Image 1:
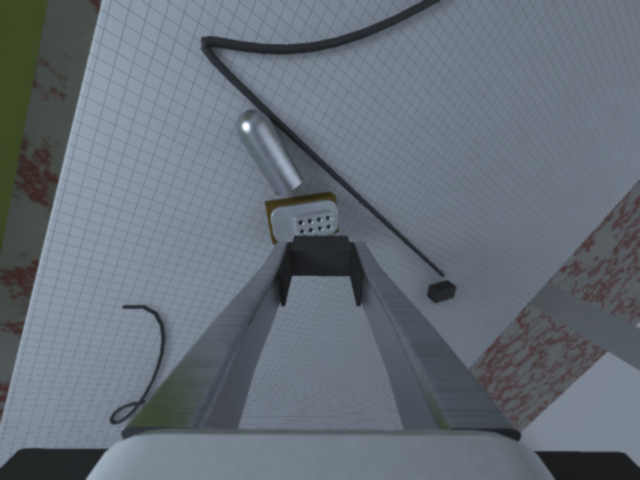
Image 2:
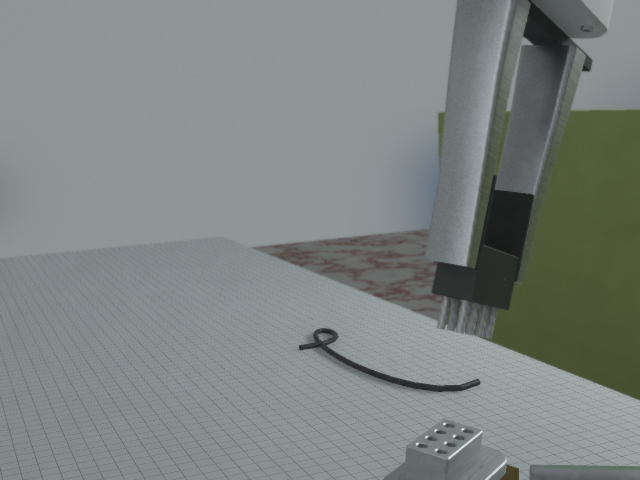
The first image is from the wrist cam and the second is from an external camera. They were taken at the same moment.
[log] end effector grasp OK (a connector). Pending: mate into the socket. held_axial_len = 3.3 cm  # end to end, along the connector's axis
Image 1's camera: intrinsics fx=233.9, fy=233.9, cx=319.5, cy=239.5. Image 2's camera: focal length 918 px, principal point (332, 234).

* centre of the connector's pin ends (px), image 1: (320, 240)
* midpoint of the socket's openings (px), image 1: (315, 225)
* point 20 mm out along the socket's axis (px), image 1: (322, 231)
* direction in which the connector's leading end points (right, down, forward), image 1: [0.00, -0.36, 0.93]
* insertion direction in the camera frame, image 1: [-0.29, -0.30, 0.91]
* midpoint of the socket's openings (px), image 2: (445, 437)
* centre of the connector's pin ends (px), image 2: (464, 333)
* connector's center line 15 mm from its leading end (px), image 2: (472, 295)
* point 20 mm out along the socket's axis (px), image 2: (450, 388)
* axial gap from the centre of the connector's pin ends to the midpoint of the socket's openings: 40.4 mm
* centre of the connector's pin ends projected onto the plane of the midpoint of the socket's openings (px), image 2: (454, 431)
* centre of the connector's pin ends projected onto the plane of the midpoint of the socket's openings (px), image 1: (306, 226)
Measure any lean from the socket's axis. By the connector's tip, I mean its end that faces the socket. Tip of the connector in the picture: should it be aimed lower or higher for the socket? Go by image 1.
lower
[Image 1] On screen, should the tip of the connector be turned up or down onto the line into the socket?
down
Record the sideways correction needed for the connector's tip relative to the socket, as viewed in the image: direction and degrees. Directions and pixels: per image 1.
Left, 17°
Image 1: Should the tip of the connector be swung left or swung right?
It should be swung left.
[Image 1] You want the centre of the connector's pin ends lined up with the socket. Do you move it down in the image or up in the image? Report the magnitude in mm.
0.5 mm up
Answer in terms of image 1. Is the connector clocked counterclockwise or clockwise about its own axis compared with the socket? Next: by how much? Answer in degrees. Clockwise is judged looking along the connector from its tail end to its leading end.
6° clockwise
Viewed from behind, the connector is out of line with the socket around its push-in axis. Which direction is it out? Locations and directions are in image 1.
Clockwise
